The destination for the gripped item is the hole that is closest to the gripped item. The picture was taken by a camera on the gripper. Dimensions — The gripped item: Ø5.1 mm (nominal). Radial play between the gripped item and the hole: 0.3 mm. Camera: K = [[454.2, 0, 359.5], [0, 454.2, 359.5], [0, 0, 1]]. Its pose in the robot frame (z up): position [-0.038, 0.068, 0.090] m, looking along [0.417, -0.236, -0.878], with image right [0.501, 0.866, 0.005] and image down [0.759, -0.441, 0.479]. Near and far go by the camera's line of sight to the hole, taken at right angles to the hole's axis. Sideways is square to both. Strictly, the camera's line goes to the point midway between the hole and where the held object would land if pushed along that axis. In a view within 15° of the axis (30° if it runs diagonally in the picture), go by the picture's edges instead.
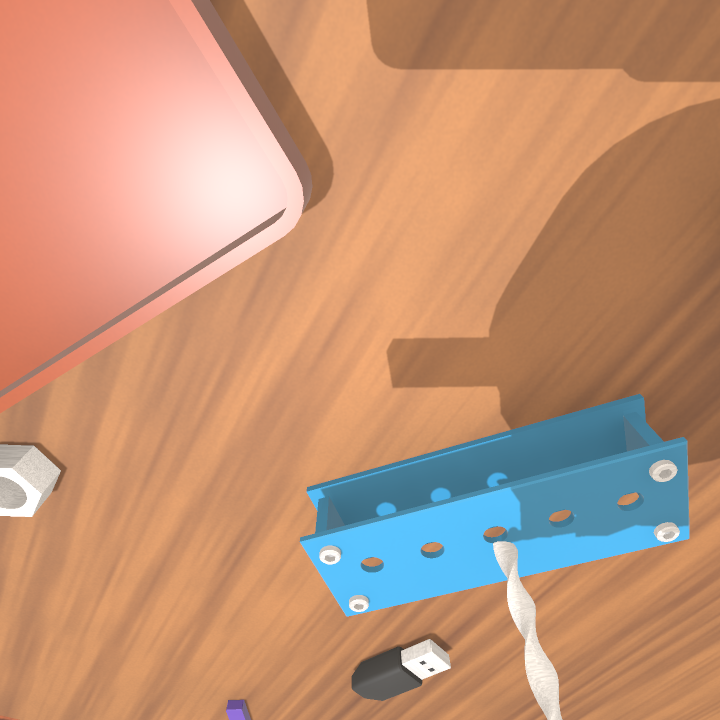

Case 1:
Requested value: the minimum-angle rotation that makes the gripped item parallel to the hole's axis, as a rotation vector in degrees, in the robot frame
[-2, 1, 0]
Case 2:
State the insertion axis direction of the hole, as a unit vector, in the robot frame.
[0.00, 0.00, -1.00]
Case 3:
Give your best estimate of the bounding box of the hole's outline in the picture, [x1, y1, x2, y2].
[483, 526, 507, 543]
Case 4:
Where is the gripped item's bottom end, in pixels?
[504, 544]
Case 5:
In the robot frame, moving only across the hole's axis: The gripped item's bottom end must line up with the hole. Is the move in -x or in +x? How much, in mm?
-x, 1.2 mm
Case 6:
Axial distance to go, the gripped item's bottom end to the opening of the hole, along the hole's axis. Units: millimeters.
2.3 mm
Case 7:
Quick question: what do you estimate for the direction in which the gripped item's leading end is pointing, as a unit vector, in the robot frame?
[0.02, 0.03, -1.00]
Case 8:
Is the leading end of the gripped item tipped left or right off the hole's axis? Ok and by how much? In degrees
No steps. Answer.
Right, 2°
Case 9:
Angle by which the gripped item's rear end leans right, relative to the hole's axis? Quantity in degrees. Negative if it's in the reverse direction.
-2
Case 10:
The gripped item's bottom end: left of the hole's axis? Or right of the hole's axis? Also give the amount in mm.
Right, 1.1 mm
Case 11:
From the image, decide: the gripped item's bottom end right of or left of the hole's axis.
Right
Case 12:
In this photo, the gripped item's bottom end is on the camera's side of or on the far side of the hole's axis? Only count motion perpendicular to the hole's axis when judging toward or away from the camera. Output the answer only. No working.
Far side
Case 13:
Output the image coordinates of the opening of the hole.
[495, 534]
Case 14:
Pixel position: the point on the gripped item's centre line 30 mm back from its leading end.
[547, 694]
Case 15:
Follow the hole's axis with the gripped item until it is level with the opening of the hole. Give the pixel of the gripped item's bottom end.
[501, 536]
